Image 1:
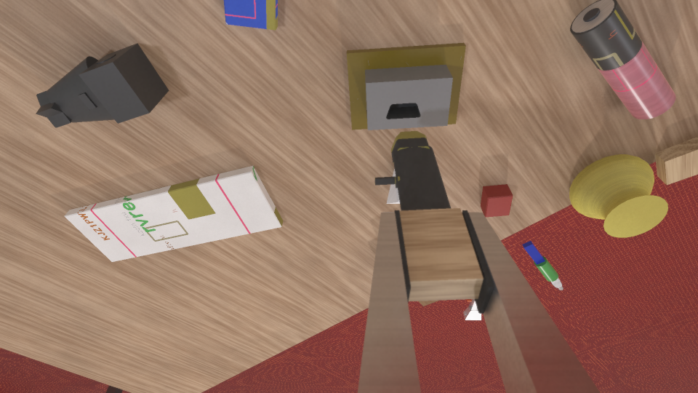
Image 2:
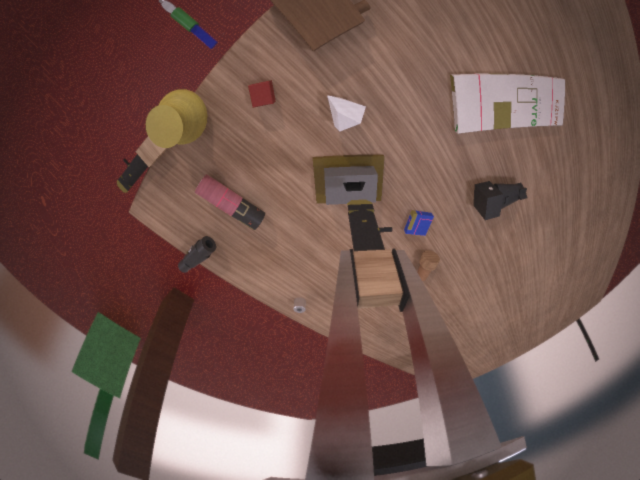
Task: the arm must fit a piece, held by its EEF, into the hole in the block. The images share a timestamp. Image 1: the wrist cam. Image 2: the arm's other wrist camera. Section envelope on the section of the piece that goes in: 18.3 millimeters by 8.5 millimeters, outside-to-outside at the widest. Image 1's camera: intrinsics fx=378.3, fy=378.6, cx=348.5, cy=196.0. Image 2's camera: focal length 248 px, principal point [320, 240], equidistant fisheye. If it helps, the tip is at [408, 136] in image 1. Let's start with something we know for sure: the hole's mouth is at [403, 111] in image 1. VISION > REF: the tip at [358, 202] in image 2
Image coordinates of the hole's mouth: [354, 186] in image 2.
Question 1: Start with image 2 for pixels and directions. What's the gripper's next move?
It's lined up and straight, so guide it straight in.
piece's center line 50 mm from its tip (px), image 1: [424, 204]
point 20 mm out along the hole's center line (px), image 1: [407, 130]
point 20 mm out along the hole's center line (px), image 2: [357, 198]
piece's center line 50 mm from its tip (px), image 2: [368, 247]
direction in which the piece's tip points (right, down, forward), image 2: [0.00, -0.65, 0.76]
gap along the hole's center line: 25.8 mm
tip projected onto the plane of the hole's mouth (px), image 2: [354, 186]
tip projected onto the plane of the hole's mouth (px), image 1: [403, 111]
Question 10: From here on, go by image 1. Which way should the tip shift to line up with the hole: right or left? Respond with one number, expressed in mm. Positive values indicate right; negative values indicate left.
0.1
